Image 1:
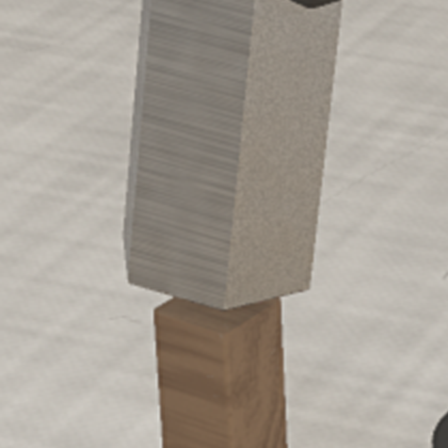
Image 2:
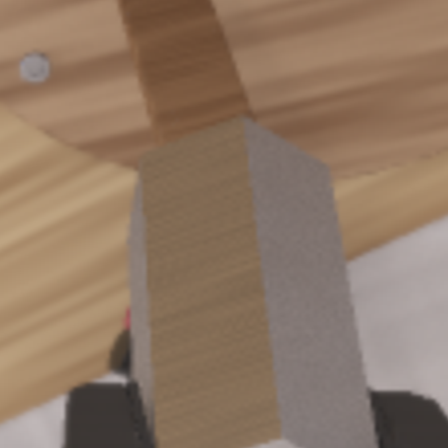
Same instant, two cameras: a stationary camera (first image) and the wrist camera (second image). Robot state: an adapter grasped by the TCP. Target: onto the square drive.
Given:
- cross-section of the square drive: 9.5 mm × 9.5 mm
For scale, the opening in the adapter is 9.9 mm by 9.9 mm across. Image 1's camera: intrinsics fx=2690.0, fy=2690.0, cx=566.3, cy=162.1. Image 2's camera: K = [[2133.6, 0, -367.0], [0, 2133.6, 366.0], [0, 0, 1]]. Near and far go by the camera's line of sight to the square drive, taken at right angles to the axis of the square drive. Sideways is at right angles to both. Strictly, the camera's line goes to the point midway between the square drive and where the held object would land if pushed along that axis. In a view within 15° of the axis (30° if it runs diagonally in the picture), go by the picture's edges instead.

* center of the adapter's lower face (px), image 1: (215, 264)
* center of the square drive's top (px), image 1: (217, 304)
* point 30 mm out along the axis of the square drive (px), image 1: (201, 26)
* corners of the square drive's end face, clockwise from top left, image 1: (150, 310), (209, 274), (283, 297), (225, 334)
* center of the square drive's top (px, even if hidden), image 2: (218, 180)
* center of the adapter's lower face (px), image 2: (225, 201)
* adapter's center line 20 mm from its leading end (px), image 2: (239, 327)
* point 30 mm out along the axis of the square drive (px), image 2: (269, 340)
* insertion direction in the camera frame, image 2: [0.08, -0.55, 0.83]
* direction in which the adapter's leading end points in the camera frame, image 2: [0.15, -0.63, 0.76]
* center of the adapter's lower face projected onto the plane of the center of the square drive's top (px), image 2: (219, 180)
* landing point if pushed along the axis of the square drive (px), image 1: (217, 304)
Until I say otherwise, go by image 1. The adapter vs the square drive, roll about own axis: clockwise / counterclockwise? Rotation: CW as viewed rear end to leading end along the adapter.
counterclockwise
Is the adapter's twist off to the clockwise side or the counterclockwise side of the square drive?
counterclockwise
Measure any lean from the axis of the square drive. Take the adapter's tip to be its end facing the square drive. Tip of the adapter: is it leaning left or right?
Left.
